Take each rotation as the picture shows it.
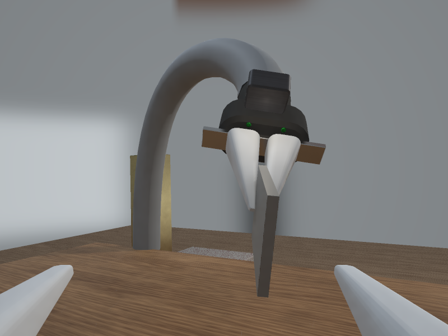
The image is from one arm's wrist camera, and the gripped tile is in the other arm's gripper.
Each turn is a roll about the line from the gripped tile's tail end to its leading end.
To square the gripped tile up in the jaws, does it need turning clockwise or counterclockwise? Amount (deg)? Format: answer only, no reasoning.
4 degrees clockwise
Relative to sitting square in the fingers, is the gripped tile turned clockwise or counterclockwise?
counterclockwise
